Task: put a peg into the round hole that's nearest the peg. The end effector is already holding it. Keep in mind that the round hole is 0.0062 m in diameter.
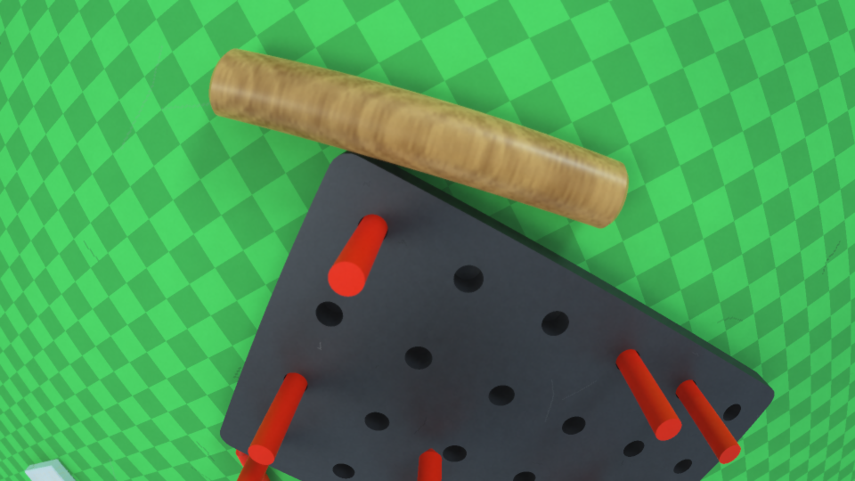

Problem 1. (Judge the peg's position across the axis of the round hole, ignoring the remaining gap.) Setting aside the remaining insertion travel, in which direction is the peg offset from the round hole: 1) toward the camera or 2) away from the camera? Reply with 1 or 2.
1
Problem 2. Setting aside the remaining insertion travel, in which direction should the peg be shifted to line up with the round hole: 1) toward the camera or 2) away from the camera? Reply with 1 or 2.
2
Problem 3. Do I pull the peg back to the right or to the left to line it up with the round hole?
right
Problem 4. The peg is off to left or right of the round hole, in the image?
Left
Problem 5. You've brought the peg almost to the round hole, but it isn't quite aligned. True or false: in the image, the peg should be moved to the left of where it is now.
False
